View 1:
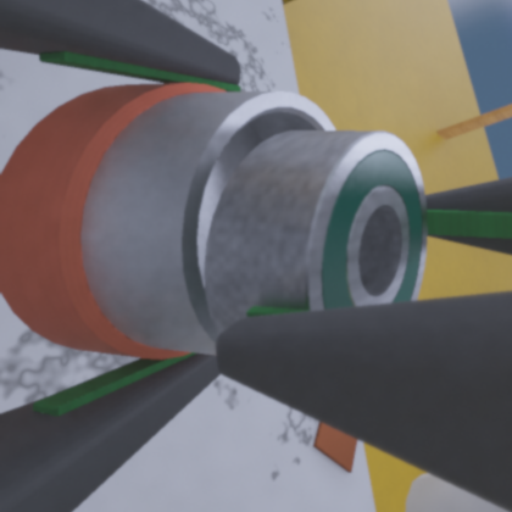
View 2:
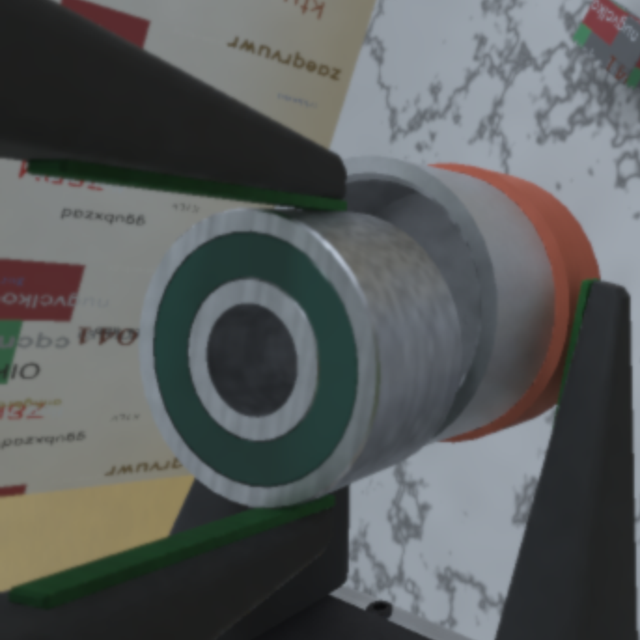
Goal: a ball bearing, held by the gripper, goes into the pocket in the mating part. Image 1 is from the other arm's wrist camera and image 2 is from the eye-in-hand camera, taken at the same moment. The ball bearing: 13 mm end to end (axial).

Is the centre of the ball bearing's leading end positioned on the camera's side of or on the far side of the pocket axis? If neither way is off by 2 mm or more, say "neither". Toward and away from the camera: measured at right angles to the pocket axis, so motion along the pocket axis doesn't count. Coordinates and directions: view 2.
neither
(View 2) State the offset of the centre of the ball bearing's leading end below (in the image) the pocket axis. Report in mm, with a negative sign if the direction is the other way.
4.5
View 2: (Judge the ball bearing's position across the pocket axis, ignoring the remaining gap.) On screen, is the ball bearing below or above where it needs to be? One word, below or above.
below
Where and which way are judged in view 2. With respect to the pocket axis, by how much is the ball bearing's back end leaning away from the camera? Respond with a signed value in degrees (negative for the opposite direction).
1
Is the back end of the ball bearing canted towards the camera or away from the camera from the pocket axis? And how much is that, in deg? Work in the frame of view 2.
away, 1°
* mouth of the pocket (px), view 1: (289, 220)
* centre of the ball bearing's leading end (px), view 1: (299, 243)
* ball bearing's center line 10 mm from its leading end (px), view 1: (360, 248)
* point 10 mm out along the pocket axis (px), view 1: (348, 223)
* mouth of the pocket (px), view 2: (364, 306)
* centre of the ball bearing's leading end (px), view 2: (348, 342)
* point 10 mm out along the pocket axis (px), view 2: (300, 309)
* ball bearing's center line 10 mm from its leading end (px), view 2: (279, 355)
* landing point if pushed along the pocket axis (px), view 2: (374, 339)
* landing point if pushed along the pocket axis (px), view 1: (273, 241)
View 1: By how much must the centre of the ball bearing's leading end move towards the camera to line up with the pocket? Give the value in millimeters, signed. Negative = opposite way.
-3.4
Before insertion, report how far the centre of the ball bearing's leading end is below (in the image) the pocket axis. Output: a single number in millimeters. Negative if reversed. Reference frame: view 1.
3.3
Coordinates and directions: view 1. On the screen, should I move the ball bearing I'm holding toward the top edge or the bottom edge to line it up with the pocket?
top
